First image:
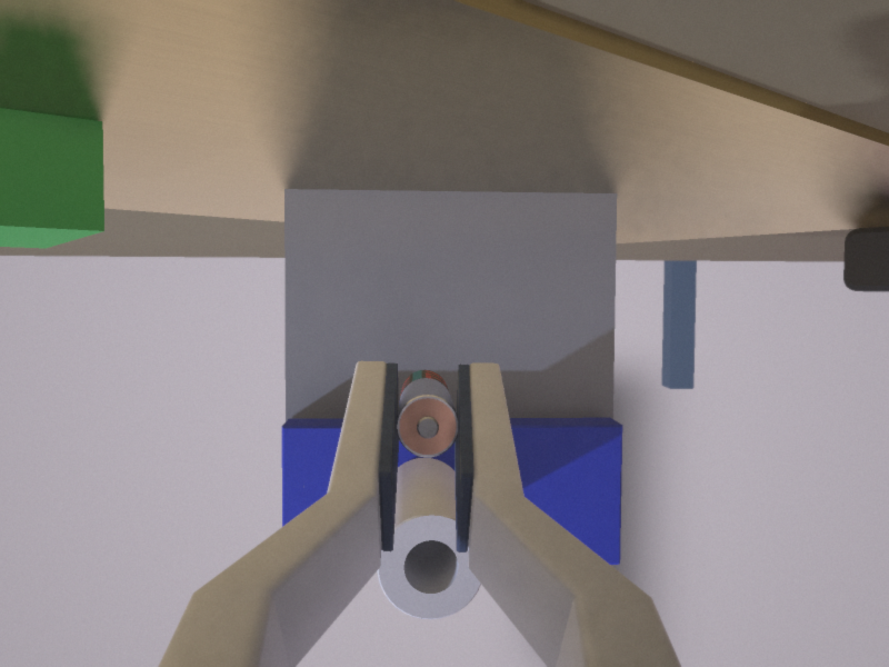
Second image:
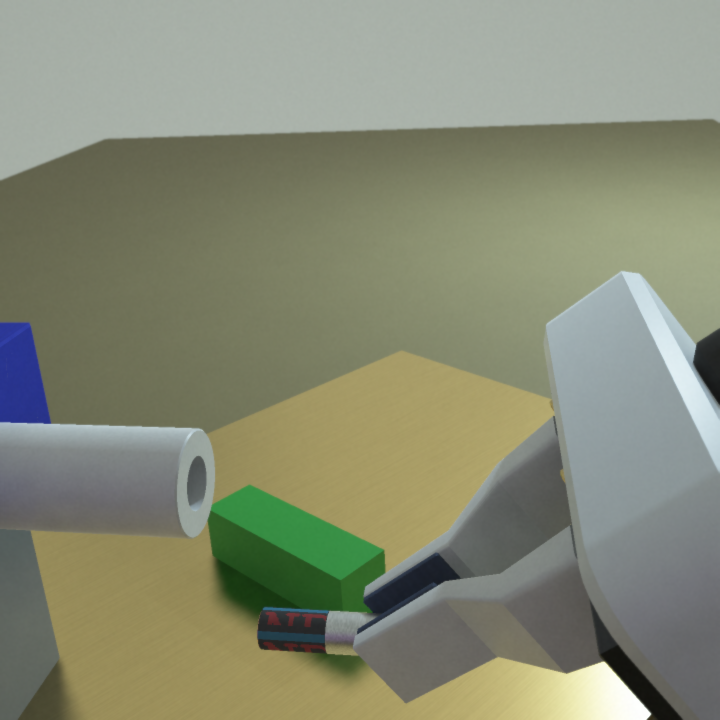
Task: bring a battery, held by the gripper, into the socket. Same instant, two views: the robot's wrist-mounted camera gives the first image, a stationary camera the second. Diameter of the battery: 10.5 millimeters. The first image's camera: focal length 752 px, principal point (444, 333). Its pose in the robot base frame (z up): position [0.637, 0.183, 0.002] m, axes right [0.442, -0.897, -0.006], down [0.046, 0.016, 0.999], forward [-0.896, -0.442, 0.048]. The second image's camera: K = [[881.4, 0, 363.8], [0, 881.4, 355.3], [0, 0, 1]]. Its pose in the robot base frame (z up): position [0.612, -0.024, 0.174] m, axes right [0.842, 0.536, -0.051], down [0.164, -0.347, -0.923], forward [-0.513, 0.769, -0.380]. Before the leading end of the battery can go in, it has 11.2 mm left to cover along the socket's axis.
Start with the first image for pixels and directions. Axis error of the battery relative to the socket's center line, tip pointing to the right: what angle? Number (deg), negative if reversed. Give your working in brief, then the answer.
Tip at (424, 392)
30 mm back along its center line: (426, 413)
If it were straight, that would be at (429, 413)
The difference has a component of 2.6 px to the left
At about 5.42 px/mm, that's 2.6 / 5.42 = 0.5 mm
Its rear end leans asin(0.5 / 30) = 1° that way, so its tip points to the right
Answer: 1

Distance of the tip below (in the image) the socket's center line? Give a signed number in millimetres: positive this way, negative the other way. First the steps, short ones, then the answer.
Tip at (424, 392), socket at (431, 567)
Gap along the axis ≈ 11.2 mm
Pushed straight in, it lands at (423, 387)
Its miss has a component of 180.2 px toward the top of the picture
Scale that way ≈ 4.11 px/mm
Offset = 180.2 / 4.11 = 43.8 mm
Answer: -43.8

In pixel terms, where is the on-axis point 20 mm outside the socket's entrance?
(434, 600)

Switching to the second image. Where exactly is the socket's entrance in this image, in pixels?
(197, 483)

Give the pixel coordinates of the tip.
(262, 628)

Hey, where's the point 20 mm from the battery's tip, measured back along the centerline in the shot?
(338, 632)

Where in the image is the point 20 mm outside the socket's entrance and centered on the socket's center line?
(278, 486)

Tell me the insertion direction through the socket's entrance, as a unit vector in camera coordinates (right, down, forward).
[-0.99, -0.01, 0.17]

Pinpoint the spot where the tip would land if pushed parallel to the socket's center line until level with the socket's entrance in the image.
(220, 625)
